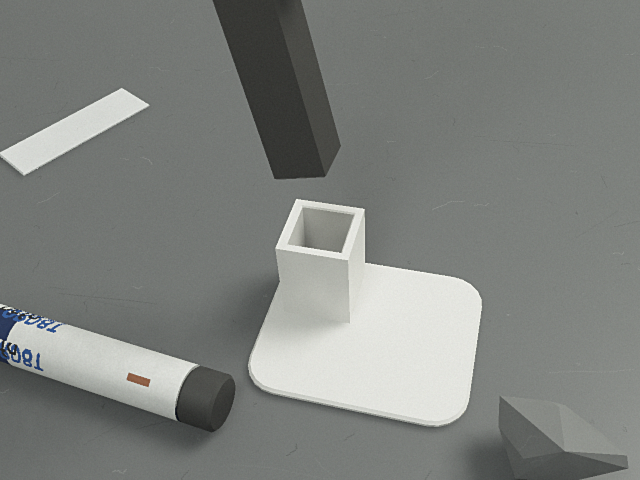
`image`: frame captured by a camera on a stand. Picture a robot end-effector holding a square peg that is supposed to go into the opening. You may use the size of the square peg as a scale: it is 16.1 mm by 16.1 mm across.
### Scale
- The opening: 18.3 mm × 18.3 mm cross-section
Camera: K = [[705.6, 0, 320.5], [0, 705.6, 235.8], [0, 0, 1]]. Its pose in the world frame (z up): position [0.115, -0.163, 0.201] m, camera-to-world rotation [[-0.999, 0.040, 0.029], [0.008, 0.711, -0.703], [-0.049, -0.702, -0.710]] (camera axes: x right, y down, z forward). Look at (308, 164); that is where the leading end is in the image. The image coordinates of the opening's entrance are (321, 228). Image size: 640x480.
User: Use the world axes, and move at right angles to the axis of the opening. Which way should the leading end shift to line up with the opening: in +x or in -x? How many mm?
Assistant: -x, 2 mm

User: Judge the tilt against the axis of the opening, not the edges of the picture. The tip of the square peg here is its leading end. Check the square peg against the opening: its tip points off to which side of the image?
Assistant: Right

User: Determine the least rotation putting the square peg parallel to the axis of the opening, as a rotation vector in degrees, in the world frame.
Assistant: [-9, -12, 0]

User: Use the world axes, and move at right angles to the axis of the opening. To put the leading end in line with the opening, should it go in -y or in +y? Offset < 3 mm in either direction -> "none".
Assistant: -y

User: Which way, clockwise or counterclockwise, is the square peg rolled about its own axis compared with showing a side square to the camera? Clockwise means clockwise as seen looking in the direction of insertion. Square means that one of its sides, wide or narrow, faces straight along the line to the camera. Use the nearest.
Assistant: clockwise

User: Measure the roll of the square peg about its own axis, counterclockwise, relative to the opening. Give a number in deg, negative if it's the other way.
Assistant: -1

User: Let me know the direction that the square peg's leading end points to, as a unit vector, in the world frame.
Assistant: [-0.20, 0.15, -0.97]

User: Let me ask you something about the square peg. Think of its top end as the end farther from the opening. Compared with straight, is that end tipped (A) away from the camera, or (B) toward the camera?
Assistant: A

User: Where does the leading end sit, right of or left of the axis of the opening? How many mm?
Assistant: left, 2 mm

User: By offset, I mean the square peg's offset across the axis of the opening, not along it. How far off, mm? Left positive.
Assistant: 2 mm

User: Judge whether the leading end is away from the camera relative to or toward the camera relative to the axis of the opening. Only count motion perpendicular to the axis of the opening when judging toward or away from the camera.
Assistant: toward

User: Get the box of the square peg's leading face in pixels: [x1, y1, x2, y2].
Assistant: [278, 150, 338, 179]

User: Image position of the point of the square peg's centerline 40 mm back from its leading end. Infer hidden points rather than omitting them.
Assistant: (269, 37)

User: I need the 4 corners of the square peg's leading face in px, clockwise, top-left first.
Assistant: (294, 153), (338, 150), (324, 177), (278, 179)

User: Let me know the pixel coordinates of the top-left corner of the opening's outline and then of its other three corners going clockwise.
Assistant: (302, 206), (354, 213), (341, 252), (286, 243)

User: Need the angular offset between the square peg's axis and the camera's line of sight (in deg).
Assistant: 61 degrees

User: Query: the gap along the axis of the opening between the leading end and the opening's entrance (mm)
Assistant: 32 mm

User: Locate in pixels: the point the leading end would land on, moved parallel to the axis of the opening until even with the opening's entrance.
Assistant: (314, 241)

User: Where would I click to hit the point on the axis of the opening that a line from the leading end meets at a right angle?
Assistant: (315, 152)
